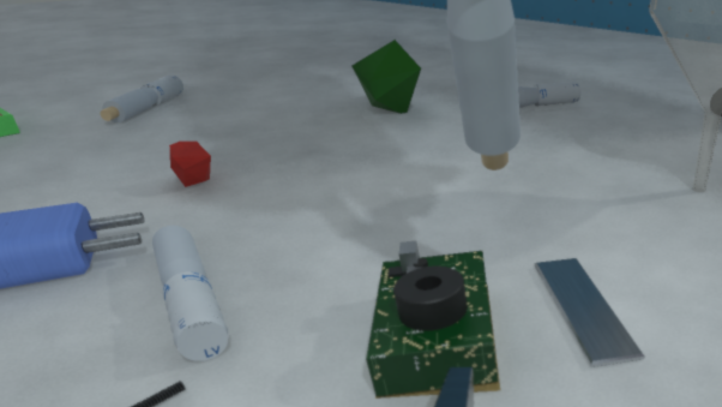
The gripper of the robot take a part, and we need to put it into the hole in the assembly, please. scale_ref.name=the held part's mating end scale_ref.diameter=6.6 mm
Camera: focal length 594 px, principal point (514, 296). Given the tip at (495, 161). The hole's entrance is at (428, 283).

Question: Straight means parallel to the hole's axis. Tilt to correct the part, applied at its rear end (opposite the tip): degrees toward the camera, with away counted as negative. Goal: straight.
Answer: -23°
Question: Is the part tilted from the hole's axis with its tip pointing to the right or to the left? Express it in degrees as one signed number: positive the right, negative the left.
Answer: 2
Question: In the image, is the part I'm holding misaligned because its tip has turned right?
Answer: Yes
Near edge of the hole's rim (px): (428, 290)
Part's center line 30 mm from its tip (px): (483, 50)
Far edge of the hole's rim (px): (428, 276)
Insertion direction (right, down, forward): [0.08, 0.84, 0.54]
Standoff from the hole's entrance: 31.2 mm
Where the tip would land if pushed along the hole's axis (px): (505, 271)
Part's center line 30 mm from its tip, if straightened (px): (482, 28)
